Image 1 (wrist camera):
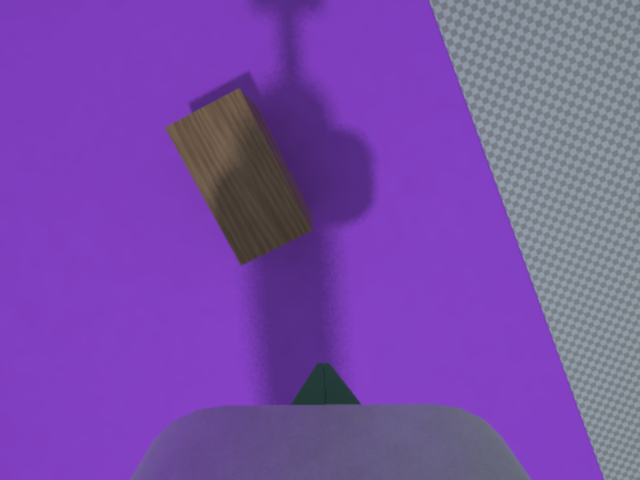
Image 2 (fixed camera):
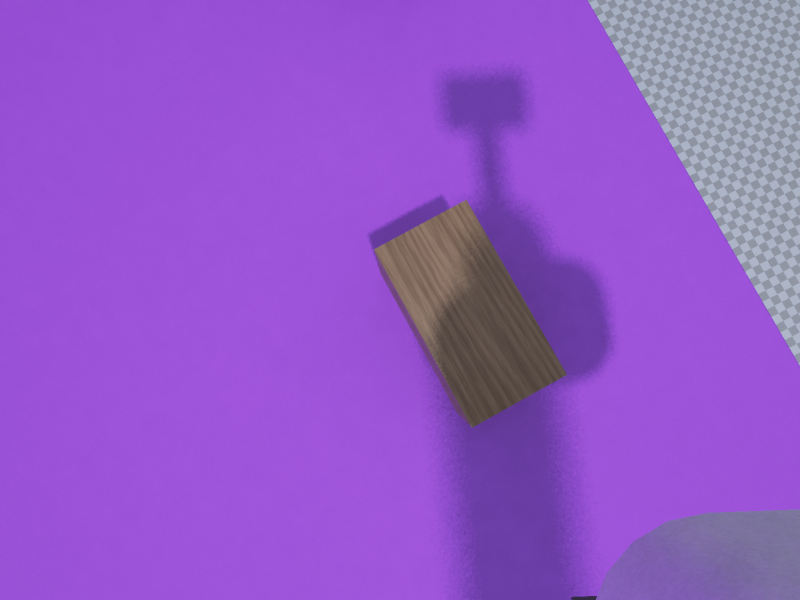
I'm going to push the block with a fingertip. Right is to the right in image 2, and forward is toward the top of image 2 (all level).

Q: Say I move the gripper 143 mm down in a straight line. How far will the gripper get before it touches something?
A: All the way
